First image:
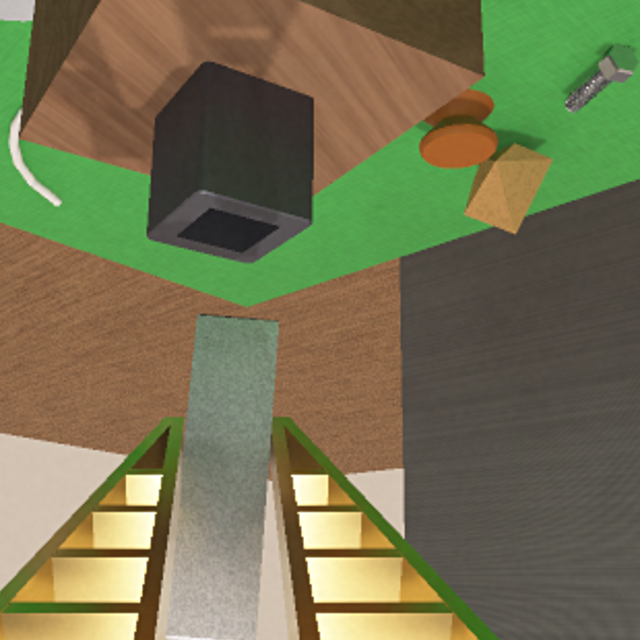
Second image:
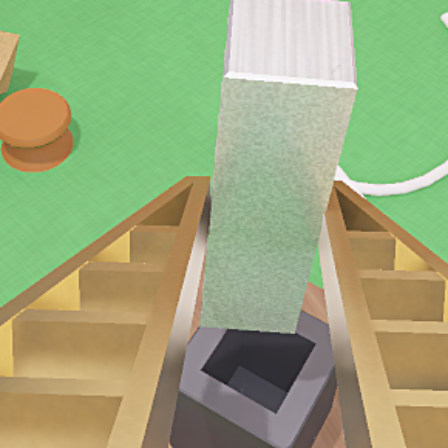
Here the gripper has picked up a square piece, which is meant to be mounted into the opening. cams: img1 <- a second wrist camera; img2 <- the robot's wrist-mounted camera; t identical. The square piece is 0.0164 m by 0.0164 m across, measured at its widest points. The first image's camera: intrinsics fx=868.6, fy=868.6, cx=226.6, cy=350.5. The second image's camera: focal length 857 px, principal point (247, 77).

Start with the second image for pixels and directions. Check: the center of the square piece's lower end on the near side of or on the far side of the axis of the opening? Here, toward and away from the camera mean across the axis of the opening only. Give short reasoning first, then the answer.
The second image: leading end at (248, 289), opening at (259, 356)
The first image: leading end at (237, 329), opening at (227, 231)
Let g be the gap along the axis, d the offset away from the second image's camera, and s the offset to the right in the second image
s ≈ -3.1 mm
In the second image it looks 11.2 mm out along the axis: 0.47 g + 0.89 d + 0.02 s = 11.2
In the first image it looks 20.1 mm out along the axis: 0.91 g + 0.41 d - 0.02 s = 20.1
Solving: g = 21.4 mm, d = 1.3 mm
So: Far side
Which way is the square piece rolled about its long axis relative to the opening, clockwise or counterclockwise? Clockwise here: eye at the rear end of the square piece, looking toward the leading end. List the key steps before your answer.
Across its leading end, its midline runs from (206, 286) to (291, 293)
Matched to the opening, that would run from (212, 269) to (286, 310)
So it's rolled about 28° counterclockwise
So: Counterclockwise
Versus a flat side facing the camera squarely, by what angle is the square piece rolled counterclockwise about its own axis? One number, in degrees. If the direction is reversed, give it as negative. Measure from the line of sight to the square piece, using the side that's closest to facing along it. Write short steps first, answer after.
Across its leading end, its midline runs from (206, 286) to (291, 293)
Square to the camera, that would run from (206, 282) to (290, 297)
So it's rolled about 7° counterclockwise
So: 7
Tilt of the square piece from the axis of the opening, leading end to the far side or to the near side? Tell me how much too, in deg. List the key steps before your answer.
Leading end at (248, 289)
50 mm back along its center line: (280, 99)
If it were straight, that would be at (264, 95)
The difference has a component of 1.8 px to the near side
At about 5.14 px/mm, that's 1.8 / 5.14 = 0.4 mm
Its rear end leans asin(0.4 / 50) = 0° that way
So: 0°
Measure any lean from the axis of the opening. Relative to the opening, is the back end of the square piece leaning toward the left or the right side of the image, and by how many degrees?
Toward the right side, 3 degrees
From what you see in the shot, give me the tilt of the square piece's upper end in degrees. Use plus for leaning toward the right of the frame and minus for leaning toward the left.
3°
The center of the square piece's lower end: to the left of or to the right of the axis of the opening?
Left
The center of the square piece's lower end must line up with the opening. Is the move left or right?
Right
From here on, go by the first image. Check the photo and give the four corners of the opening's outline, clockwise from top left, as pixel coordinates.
(175, 236), (210, 207), (281, 226), (242, 253)
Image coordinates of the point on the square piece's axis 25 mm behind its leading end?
(227, 447)
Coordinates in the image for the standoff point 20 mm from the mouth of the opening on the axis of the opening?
(223, 320)
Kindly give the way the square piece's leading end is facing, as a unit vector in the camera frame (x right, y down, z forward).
[0.09, -0.95, 0.29]
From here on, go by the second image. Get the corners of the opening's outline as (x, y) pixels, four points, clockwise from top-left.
(243, 304), (316, 343), (276, 414), (200, 370)
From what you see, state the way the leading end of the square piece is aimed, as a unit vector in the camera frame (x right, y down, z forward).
[-0.09, 0.70, 0.70]
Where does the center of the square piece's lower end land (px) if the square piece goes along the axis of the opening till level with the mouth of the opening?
(244, 348)
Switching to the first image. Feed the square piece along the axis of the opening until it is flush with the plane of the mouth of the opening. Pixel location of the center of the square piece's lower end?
(241, 235)
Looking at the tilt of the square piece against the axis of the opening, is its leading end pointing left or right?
Right
